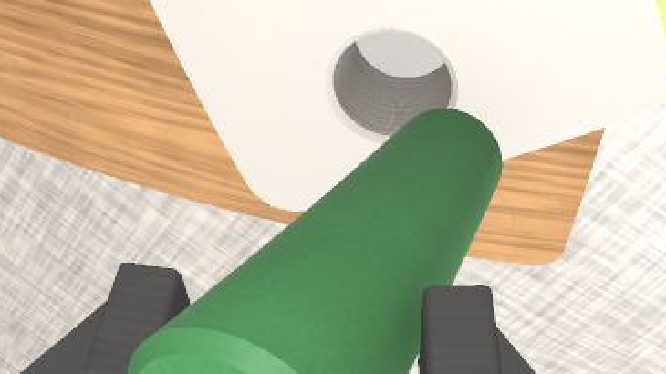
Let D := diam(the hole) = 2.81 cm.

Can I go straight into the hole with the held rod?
Not yet. Tilt the held rod's tail end 12° right and 15° farther from the camera, pivoting on its tip. Shift the held rod 15.3 mm left and 10.5 mm closer to the camera. Then guide it straight in.
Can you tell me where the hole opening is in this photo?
[391, 89]
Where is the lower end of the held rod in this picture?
[448, 159]
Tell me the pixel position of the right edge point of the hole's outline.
[450, 97]
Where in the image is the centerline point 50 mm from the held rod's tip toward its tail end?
[383, 245]
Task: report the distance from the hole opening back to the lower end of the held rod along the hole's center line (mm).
10.2 mm
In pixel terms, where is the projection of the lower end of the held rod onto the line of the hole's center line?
[385, 110]
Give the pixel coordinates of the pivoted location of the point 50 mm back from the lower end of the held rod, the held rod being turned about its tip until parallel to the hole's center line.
[435, 318]
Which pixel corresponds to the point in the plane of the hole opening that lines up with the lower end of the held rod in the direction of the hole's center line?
[449, 135]
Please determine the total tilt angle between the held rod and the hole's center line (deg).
19°
